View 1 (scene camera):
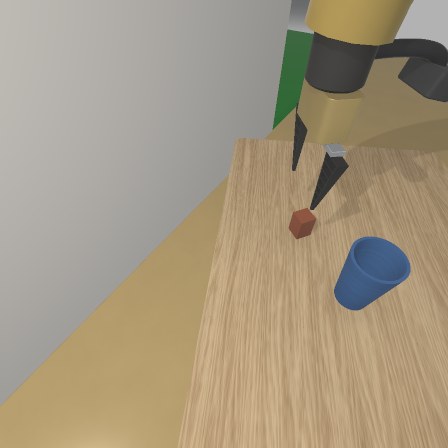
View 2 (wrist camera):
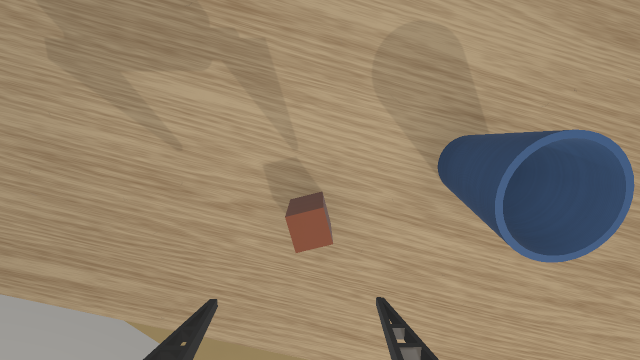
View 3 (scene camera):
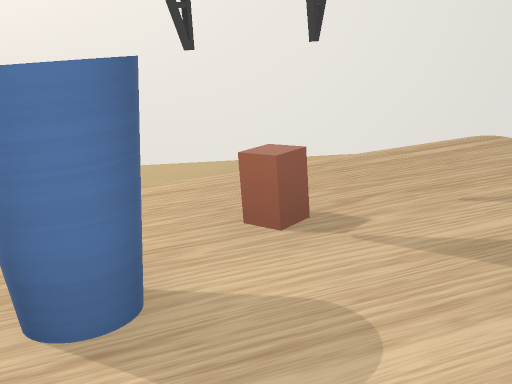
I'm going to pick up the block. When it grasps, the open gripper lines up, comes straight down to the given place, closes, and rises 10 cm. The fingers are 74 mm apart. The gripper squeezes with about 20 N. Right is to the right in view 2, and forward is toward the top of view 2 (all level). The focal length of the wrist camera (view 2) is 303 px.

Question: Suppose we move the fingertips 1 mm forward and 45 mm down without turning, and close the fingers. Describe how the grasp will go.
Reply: The fingers miss it, and close on air.

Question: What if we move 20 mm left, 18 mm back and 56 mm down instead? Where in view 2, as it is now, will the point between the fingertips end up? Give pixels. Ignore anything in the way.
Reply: (272, 273)

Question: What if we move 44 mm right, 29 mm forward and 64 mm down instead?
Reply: (370, 201)
